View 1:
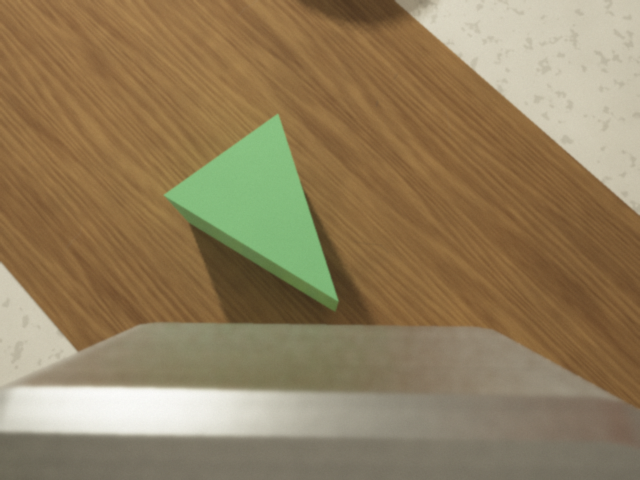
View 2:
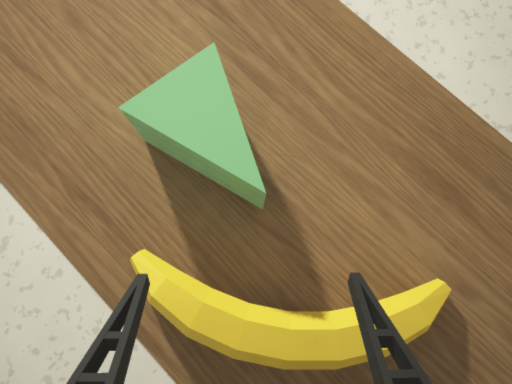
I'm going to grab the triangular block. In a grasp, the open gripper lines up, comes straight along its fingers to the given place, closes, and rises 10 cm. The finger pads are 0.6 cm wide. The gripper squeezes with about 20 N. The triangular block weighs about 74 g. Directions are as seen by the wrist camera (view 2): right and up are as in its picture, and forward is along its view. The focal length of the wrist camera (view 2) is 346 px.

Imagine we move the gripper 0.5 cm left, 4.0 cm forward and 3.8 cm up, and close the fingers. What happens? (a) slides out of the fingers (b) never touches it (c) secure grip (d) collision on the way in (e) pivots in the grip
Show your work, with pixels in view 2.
Open fingertips: [163, 186] and [318, 186]
Their height above the table: 1.2 cm
Way in: clear.
The fingers overlap it by 1.4 cm from their tips.
Width at the pads: 1.9 cm
Once gripped, the pads press on it about 20° from head-on.
Weight: about 74 g
Center of mass: [204, 129]
The pads can hold that.
Answer: c

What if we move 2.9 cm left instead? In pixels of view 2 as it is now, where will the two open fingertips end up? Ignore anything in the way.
[77, 278] and [278, 277]

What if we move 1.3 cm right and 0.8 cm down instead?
[180, 297] and [380, 296]

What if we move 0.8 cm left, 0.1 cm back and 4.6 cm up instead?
[128, 164] and [330, 164]

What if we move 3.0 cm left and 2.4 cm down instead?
[74, 338] and [274, 336]

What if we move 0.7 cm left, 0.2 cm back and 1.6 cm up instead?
[128, 238] and [331, 237]
